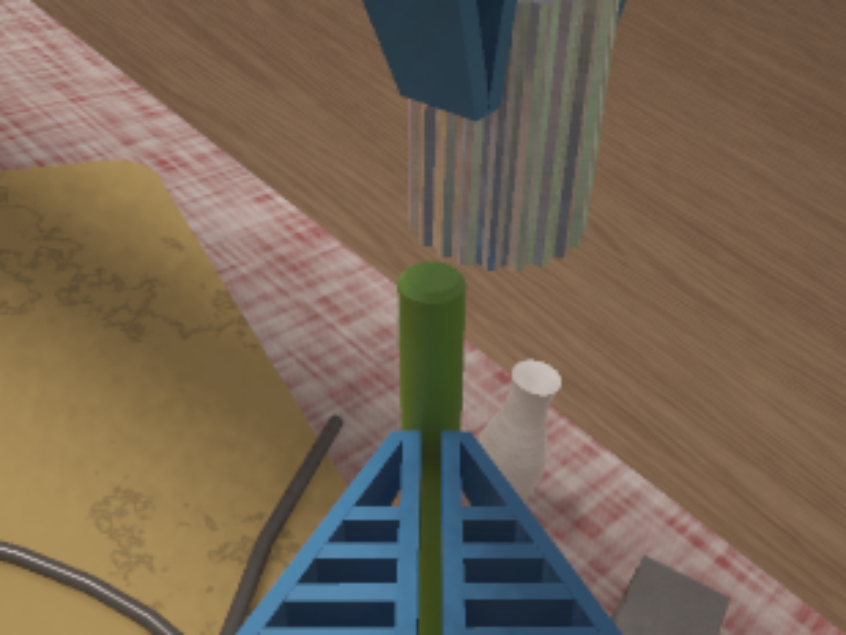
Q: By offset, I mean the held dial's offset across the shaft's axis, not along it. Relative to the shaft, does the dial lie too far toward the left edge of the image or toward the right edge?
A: It lies too far toward the right edge.
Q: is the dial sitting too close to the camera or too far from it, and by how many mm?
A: too close to the camera, 4 mm
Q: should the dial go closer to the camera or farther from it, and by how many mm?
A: farther from the camera, 4 mm
